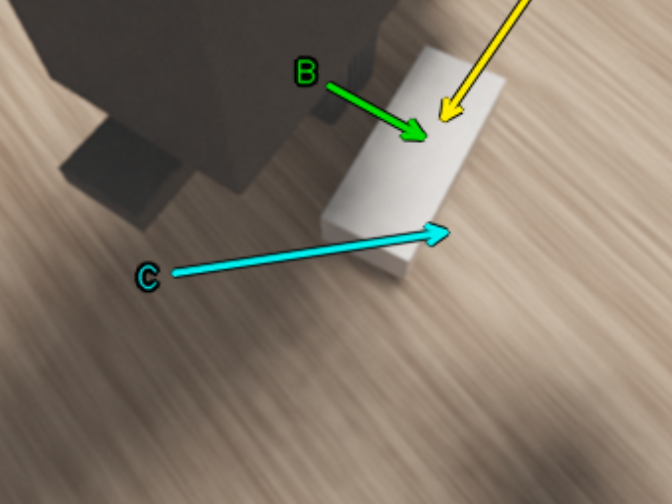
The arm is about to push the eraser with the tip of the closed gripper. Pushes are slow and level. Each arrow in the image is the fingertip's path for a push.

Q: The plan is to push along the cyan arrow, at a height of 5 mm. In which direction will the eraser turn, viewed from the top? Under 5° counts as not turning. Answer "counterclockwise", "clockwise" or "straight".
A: counterclockwise
